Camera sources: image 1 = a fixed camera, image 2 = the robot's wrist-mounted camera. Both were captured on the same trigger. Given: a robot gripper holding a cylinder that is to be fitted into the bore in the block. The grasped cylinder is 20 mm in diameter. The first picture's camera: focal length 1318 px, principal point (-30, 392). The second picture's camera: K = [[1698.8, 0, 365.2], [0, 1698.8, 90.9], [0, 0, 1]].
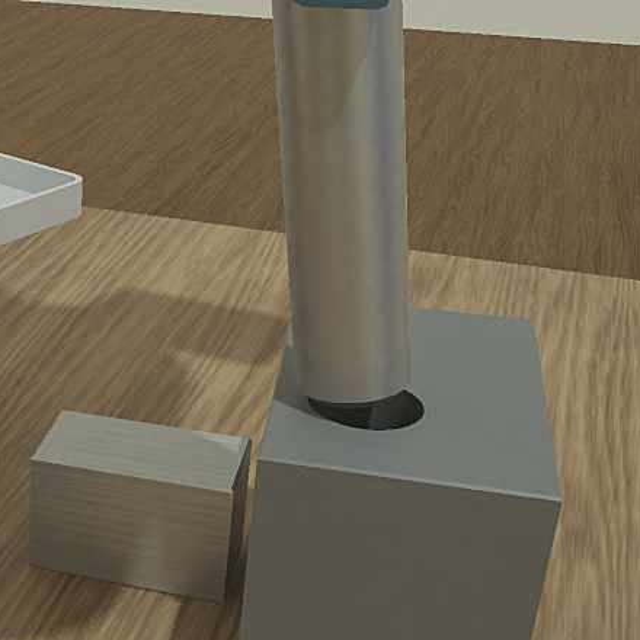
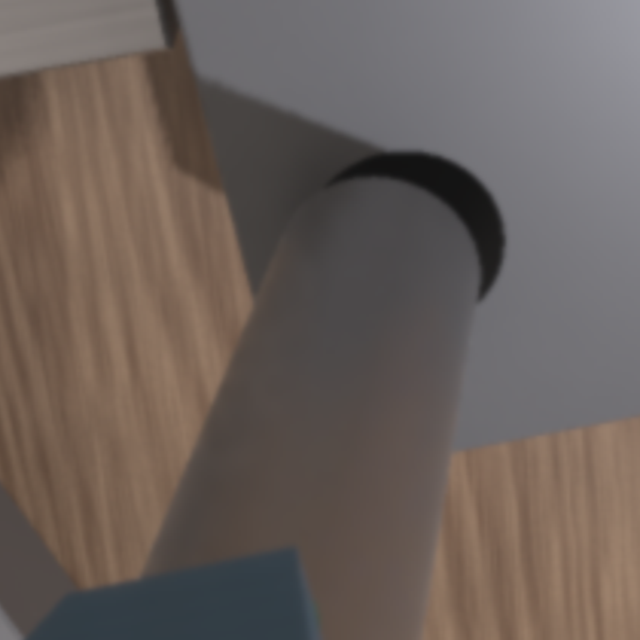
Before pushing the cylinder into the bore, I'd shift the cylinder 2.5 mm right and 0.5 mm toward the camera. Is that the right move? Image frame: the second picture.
No. Tilt the cylinder's tail end 9 deg right, pivoting on its tip. Then make that move, and guide it straight in.

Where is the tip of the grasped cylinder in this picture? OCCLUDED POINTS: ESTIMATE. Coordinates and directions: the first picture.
(352, 388)

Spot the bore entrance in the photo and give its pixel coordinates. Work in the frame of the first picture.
(365, 403)

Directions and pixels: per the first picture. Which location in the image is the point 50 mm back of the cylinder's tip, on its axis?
(341, 114)

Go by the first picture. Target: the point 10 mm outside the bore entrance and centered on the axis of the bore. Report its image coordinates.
(372, 353)

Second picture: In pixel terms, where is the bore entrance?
(404, 244)

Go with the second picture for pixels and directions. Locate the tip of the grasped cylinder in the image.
(380, 261)

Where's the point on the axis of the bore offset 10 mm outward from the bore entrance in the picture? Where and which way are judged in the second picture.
(408, 288)

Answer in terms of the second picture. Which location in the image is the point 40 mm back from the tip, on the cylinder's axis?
(313, 495)

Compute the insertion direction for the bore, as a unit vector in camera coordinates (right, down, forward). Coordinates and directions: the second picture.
[-0.01, -0.34, 0.94]

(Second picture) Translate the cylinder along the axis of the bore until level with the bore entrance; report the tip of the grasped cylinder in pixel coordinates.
(380, 250)

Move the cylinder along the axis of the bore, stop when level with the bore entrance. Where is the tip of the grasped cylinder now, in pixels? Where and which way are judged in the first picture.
(350, 401)
